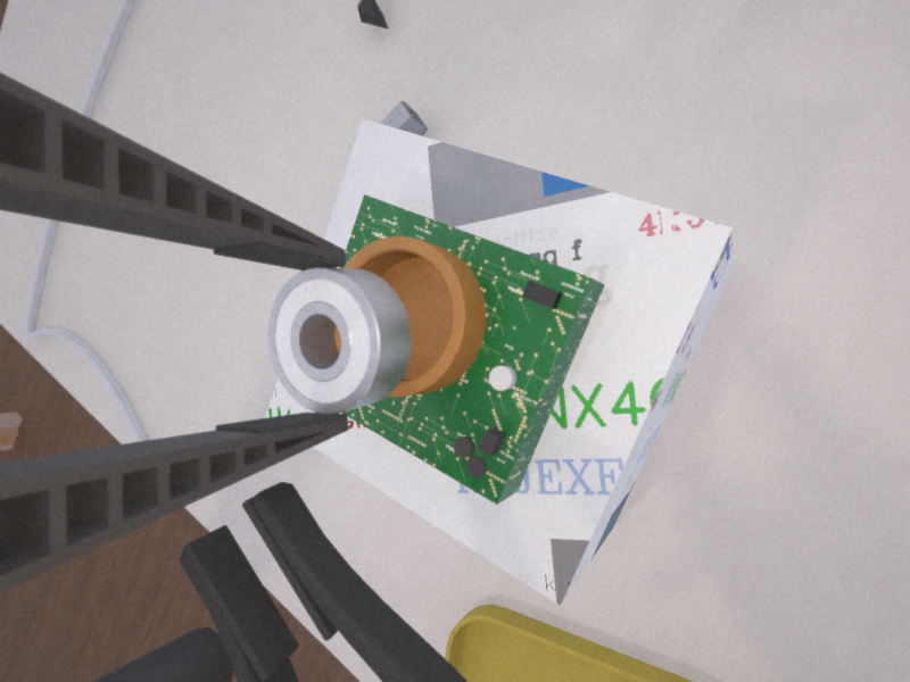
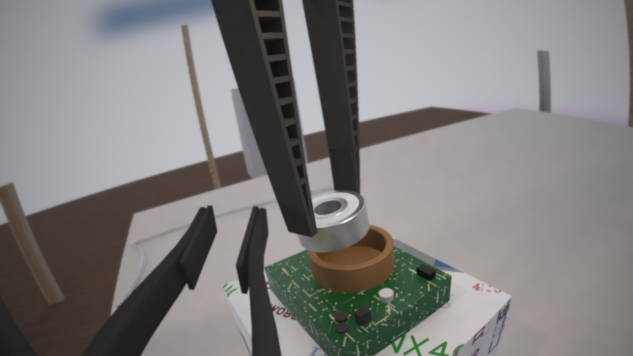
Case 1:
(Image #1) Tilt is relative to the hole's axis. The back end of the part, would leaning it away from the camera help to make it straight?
No
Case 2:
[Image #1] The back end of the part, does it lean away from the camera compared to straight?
Yes
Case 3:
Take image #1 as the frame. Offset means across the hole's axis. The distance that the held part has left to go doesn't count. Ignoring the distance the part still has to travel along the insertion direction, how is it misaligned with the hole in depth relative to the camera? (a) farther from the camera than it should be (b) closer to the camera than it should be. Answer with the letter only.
a
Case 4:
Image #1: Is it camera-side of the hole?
No.
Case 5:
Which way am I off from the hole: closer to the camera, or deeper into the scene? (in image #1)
Deeper into the scene.
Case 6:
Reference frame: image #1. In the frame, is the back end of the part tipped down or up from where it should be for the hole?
down
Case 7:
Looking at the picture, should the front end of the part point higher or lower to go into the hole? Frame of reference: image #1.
lower
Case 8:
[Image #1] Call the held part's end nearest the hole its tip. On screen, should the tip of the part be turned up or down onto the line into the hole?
down
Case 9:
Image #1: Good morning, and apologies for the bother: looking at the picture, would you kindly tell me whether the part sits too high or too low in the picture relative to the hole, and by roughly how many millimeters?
Too low, by 7.0 mm
